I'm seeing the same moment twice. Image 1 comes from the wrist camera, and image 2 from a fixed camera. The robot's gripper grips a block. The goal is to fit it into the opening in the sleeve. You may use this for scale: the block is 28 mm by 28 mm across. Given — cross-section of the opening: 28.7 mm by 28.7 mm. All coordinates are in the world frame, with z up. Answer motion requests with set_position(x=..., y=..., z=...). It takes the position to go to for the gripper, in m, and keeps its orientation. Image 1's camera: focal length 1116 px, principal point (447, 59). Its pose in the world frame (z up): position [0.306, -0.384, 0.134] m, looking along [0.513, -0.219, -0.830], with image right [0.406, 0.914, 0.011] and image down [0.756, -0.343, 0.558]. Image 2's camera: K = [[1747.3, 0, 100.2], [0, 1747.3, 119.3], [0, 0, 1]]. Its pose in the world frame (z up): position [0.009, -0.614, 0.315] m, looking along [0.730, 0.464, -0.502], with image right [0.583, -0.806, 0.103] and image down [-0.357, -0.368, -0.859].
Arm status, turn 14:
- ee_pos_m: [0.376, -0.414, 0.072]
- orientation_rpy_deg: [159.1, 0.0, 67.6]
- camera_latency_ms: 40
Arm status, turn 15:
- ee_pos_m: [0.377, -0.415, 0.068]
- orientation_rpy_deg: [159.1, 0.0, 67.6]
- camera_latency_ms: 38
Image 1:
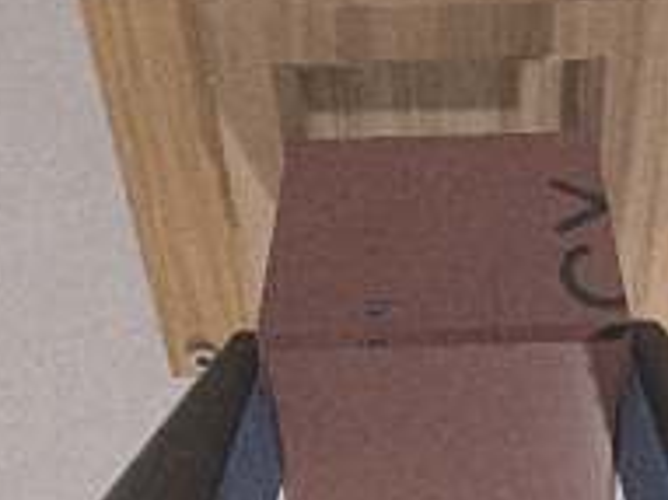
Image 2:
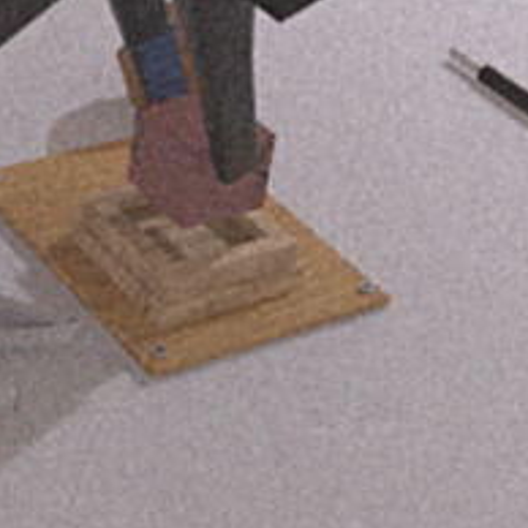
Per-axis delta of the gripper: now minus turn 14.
[0.001, -0.001, -0.004]
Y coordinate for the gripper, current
-0.415
